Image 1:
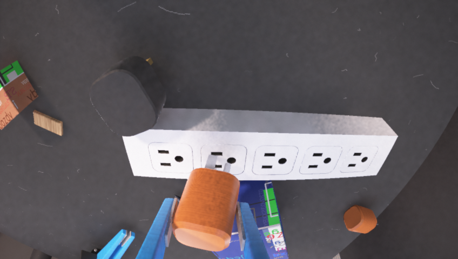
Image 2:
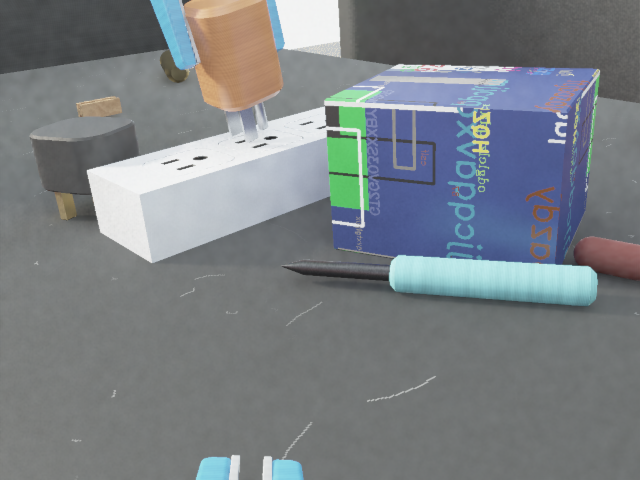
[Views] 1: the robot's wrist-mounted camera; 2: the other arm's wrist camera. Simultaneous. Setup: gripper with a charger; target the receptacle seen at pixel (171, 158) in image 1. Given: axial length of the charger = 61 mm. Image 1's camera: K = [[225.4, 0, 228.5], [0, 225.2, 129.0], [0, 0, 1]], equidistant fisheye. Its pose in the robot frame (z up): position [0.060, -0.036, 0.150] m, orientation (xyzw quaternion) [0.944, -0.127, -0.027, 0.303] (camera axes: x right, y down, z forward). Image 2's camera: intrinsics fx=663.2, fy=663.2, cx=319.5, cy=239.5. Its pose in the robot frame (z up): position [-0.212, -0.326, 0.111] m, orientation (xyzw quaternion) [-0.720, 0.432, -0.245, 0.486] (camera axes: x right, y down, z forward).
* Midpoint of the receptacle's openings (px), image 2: [188, 161]
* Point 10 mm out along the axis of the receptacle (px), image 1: [168, 168]
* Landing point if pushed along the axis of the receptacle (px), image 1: [219, 159]
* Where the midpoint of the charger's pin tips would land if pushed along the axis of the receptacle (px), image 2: [254, 141]
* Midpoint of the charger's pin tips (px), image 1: [219, 163]
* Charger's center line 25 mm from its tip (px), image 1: [212, 190]
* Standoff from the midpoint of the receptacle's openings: 4.1 mm

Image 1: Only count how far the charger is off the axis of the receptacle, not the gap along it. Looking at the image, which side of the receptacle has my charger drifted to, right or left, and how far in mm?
Right, 35.6 mm

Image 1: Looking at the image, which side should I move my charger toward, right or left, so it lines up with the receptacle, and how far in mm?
Left, 35.6 mm
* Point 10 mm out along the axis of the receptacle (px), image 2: [185, 138]

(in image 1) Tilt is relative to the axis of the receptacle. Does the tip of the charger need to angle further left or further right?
Further left
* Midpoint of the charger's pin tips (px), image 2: [253, 133]

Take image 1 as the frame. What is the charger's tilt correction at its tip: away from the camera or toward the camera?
The tip needs 5° away from the camera.

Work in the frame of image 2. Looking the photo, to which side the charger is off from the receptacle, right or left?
Right

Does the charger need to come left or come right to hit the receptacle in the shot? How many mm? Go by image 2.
Left, 30.0 mm
